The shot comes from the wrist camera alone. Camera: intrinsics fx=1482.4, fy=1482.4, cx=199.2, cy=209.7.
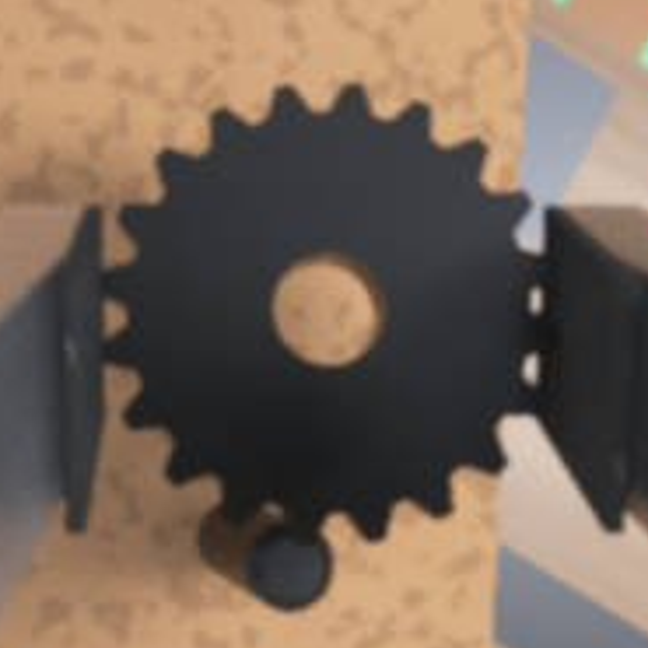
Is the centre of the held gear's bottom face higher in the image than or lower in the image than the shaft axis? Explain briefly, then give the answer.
Leading end at [321, 316], shaft at [294, 567]
Gap along the axis ≈ 6.8 mm
Pushed straight on, it lands at [302, 318]
Its miss has a component of 246.5 px up in the image
Scale that way ≈ 10.59 px/mm
Offset = 246.5 / 10.59 = 23.3 mm
=> Higher
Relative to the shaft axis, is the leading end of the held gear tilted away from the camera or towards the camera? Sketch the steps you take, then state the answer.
Leading end at [321, 316]
10 mm back along its center line: [330, 307]
If it were straight, that would be at [353, 311]
The difference has a component of 22.2 px towards the camera
At about 11.35 px/mm, that's 22.2 / 11.35 = 2.0 mm
Its tail end leans asin(2.0 / 10) = 12° that way, so its leading end points away from the camera
=> Away
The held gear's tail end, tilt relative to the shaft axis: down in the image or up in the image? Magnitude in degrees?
0°
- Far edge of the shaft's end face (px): [323, 572]
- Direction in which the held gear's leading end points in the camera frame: [0.00, 0.14, 0.99]
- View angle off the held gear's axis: 6°
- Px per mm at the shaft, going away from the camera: 10.2
